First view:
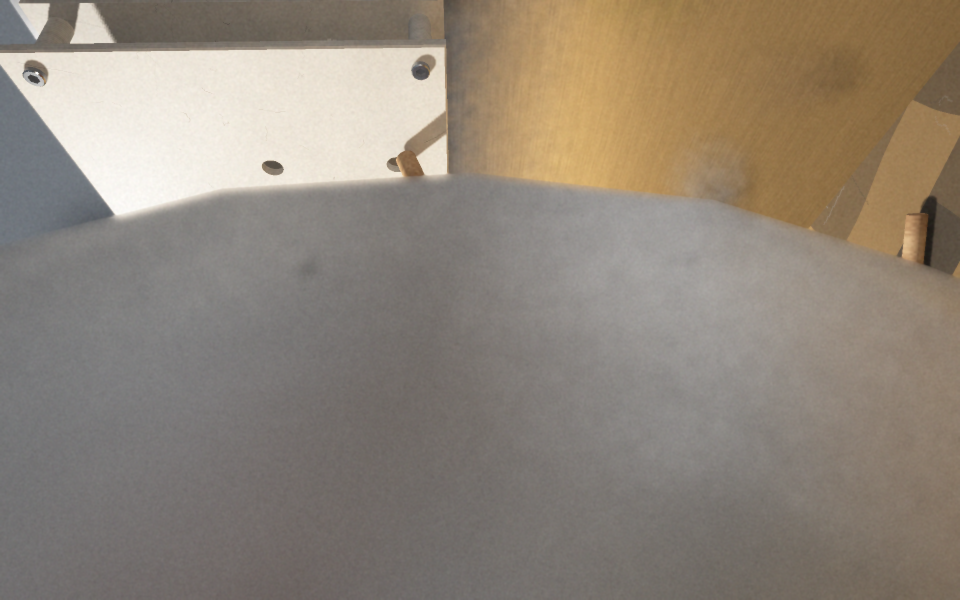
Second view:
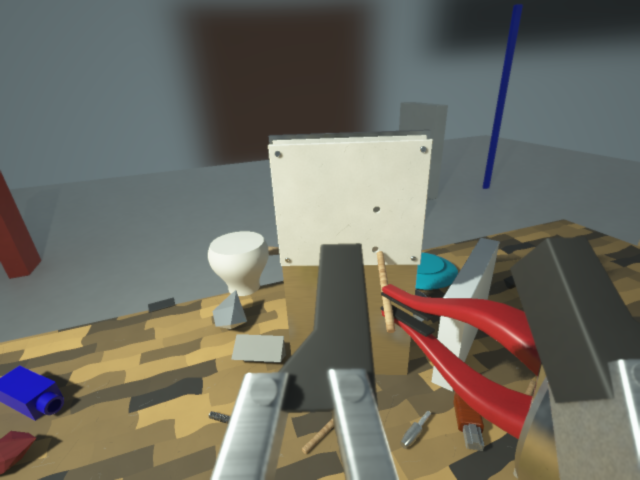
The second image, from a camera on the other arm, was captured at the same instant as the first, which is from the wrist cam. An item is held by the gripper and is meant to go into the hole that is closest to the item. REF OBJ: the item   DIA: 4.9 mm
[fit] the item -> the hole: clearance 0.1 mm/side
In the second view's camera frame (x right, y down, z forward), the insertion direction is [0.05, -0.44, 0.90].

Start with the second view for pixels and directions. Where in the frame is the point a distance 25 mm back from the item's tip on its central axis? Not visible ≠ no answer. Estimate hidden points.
(383, 280)

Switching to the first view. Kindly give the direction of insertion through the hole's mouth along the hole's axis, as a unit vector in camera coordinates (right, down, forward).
[-0.07, -0.85, 0.53]

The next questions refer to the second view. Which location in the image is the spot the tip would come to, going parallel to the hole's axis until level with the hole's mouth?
(379, 252)

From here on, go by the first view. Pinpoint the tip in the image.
(405, 157)

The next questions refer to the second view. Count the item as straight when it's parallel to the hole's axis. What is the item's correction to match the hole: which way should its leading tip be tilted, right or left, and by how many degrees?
Left, 3.5 degrees

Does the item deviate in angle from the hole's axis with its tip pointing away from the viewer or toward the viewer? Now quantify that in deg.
17.8° toward

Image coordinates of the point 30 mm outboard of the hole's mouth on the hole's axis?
(380, 271)

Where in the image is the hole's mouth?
(375, 249)

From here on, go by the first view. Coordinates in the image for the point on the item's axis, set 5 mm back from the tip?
(411, 171)

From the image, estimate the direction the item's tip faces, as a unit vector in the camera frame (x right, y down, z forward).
[-0.37, -0.79, 0.49]

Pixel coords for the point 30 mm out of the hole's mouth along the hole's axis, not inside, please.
(395, 262)

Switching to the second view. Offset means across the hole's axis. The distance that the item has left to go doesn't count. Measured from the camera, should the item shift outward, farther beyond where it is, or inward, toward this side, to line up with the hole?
Inward

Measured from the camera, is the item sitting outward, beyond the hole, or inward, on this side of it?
Outward

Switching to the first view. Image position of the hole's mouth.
(397, 164)

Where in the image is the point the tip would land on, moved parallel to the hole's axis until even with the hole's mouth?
(405, 154)

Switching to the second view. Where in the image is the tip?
(379, 252)

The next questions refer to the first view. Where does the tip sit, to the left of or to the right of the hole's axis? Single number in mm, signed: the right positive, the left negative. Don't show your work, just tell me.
2.0

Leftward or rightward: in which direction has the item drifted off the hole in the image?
Rightward
